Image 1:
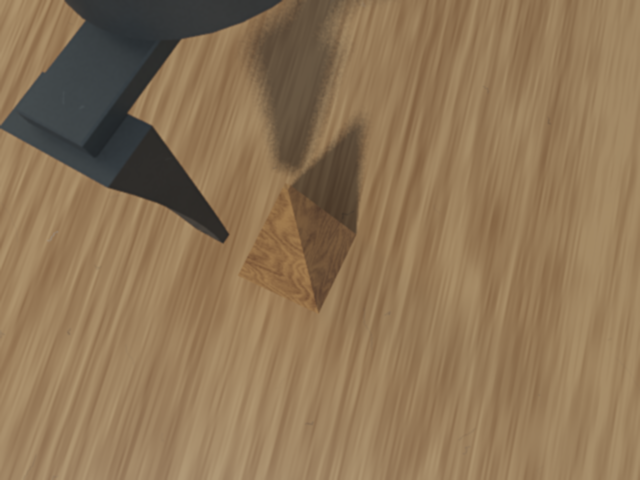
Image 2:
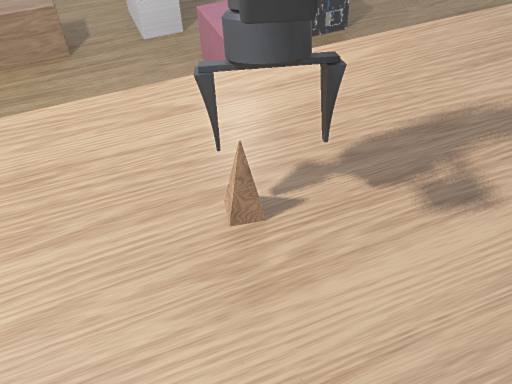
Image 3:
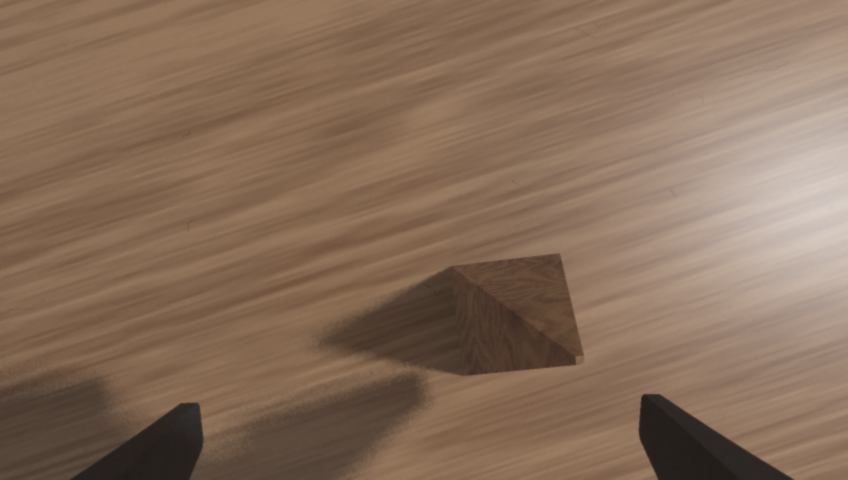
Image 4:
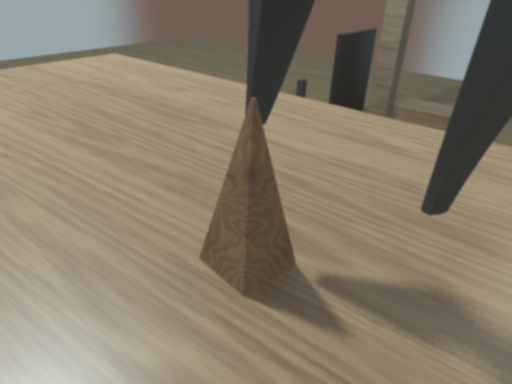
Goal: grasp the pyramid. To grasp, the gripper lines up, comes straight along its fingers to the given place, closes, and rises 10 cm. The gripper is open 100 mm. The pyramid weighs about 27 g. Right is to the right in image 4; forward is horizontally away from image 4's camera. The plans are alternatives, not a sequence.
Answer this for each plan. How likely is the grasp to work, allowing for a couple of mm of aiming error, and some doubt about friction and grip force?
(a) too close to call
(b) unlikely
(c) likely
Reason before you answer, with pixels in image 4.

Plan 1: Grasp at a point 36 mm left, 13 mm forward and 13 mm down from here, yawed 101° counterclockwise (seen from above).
Open fingertips: (149, 207) and (305, 143)
Their height above the table: 56 mm
Way in: clear.
The fingers overlap it by 24 mm from their tips.
Width at the pads: 15 mm
Once gripped, the pads press on it about 10° from head-on.
Weight: about 27 g
Center of mass: (248, 225)
The pads can hold that.
Answer: c

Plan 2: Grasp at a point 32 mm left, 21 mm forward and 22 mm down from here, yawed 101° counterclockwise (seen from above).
Open fingertips: (164, 215) and (310, 152)
Their height above the table: 48 mm
Way in: clear.
The fingers overlap it by 23 mm from their tips.
Width at the pads: 18 mm
Once gripped, the pads press on it about 10° from head-on.
Weight: about 27 g
Center of mass: (248, 225)
The pads can hold that.
Answer: c
